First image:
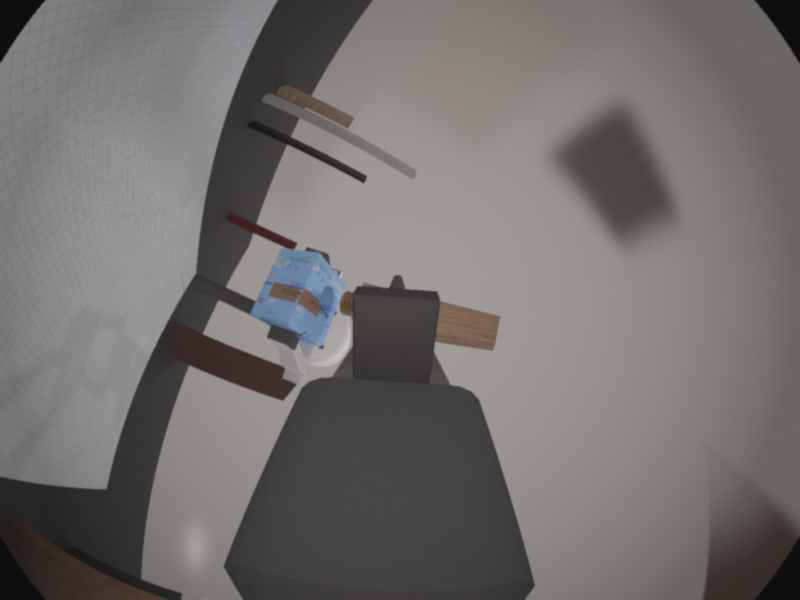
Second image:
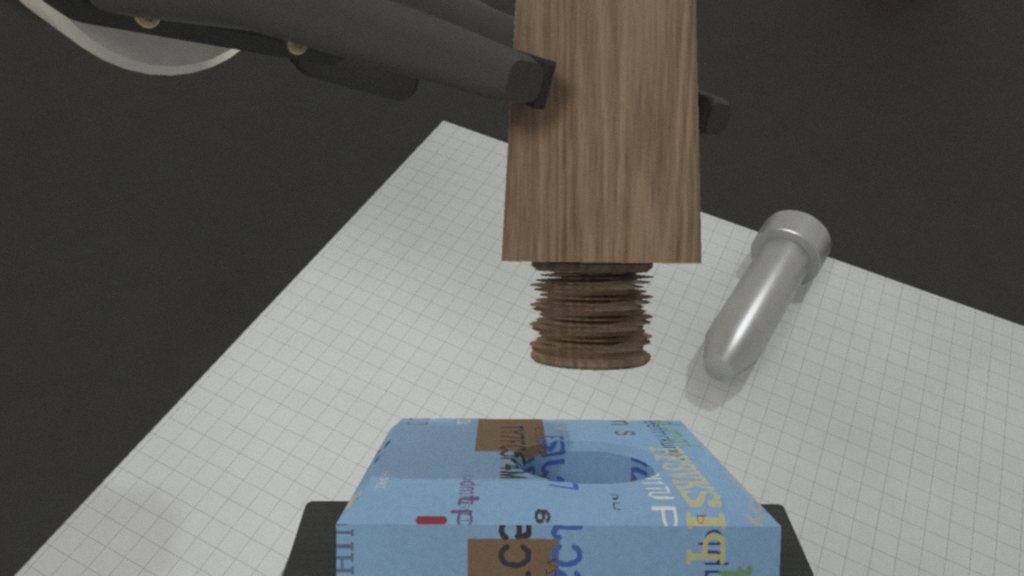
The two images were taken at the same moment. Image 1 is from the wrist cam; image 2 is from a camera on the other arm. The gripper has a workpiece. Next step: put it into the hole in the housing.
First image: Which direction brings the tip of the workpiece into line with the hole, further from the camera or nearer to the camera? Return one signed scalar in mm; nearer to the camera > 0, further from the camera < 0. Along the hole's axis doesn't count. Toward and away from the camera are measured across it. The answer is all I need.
0.1

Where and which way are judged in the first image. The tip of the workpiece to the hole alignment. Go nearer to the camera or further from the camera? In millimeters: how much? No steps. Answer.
0.1 mm nearer
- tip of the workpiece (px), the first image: [345, 302]
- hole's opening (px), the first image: [328, 299]
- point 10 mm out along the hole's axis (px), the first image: [341, 301]
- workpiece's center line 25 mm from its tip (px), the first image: [381, 310]
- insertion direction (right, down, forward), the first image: [-0.93, -0.18, 0.31]
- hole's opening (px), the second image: [587, 460]
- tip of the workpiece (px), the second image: [589, 360]
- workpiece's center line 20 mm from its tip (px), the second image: [593, 203]
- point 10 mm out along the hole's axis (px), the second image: [589, 384]
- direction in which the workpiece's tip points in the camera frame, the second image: [-0.01, 1.00, 0.08]
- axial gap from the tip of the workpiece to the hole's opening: 13.1 mm
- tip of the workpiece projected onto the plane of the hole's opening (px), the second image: [587, 460]
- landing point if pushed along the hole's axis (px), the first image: [328, 299]
